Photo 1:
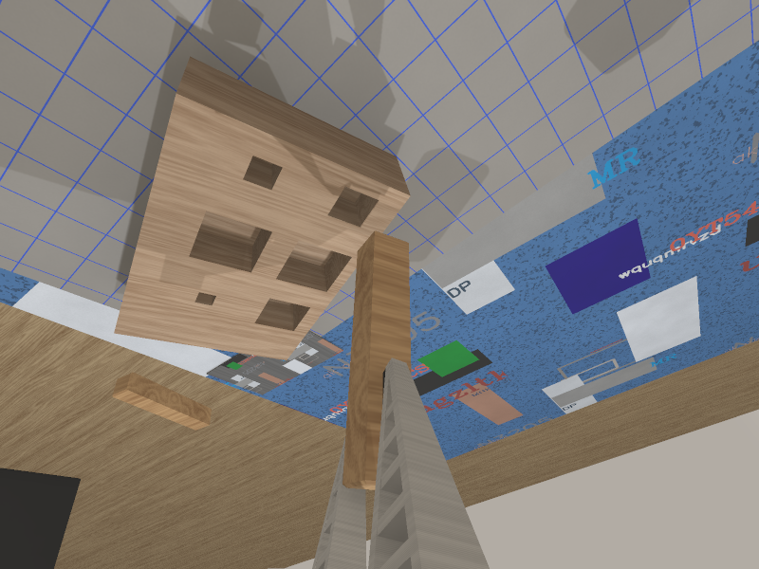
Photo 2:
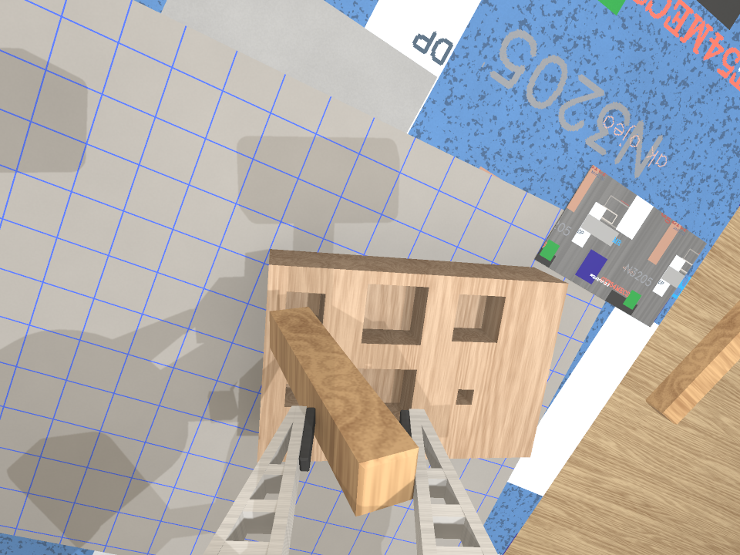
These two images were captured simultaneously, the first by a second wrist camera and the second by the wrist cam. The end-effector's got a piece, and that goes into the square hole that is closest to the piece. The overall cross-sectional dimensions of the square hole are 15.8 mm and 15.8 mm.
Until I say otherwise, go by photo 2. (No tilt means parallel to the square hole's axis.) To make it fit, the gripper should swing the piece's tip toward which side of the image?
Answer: Right
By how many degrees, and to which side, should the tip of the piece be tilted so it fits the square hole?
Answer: 13° to the right
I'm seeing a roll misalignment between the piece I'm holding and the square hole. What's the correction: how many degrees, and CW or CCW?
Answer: 4° CW
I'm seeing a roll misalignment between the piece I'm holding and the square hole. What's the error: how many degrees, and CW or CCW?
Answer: 4° CCW
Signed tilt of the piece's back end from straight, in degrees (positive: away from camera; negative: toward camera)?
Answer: +6°
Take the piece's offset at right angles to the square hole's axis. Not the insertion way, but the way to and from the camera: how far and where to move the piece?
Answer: 6 mm farther from the camera
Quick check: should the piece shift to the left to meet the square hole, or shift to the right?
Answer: It should shift to the right.
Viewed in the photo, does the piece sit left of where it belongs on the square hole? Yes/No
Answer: Yes
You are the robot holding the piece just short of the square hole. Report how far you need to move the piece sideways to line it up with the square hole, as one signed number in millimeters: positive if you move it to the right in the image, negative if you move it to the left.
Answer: +7 mm
